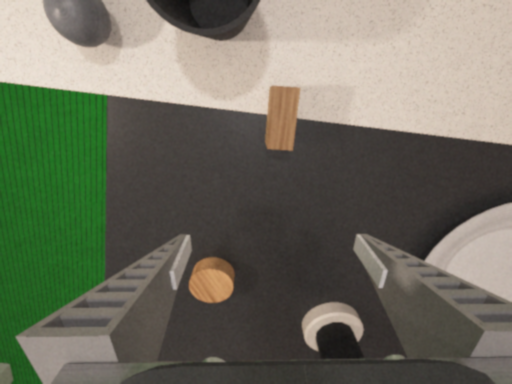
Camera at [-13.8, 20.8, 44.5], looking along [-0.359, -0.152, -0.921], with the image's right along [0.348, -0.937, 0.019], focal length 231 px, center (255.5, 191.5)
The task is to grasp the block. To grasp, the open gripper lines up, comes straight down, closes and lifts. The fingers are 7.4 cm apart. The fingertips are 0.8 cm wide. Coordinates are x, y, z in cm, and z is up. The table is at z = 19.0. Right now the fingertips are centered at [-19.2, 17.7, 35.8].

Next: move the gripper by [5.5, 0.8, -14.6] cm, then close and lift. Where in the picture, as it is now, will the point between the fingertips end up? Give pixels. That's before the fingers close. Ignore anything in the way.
[273, 102]

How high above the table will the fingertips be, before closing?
2.2 cm

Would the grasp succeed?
Yes.
